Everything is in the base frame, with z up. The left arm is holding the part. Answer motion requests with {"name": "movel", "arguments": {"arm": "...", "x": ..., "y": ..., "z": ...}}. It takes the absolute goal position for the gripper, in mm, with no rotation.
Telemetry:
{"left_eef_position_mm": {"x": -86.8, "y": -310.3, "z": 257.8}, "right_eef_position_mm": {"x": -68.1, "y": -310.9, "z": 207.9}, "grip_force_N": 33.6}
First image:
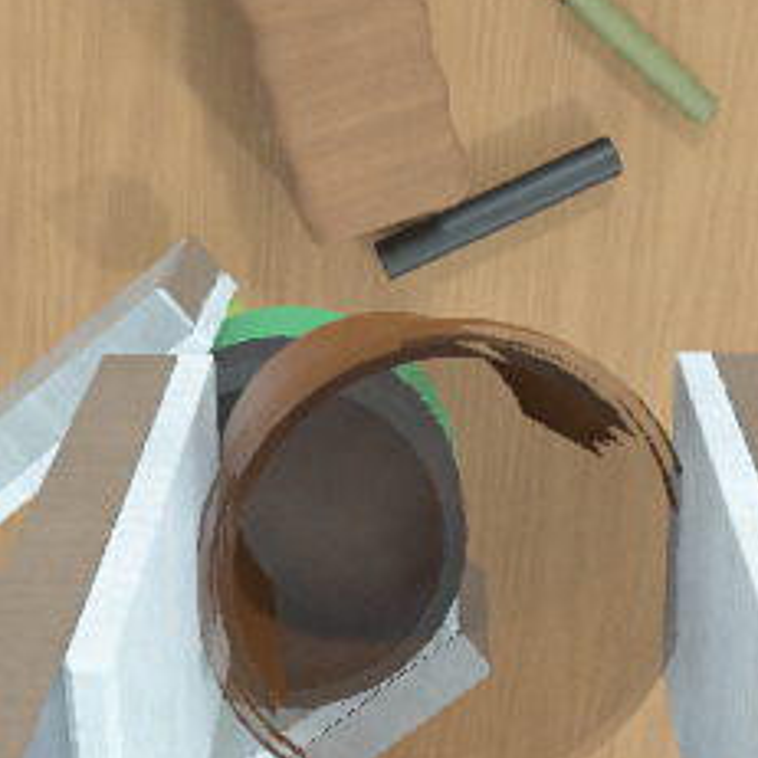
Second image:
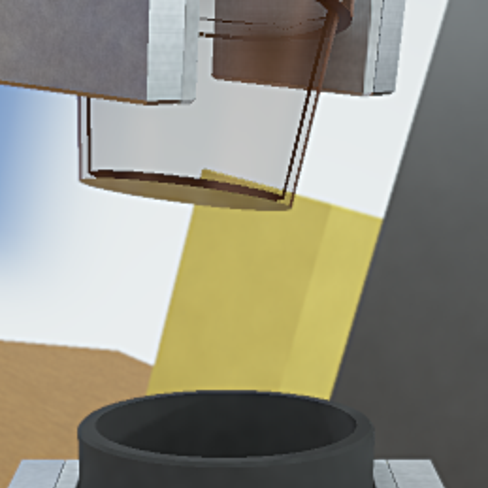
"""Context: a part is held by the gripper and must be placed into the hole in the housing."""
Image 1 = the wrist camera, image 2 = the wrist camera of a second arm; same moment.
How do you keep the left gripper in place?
{"name": "movel", "arguments": {"arm": "left", "x": -86.8, "y": -310.3, "z": 257.8}}
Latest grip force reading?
33.6 N
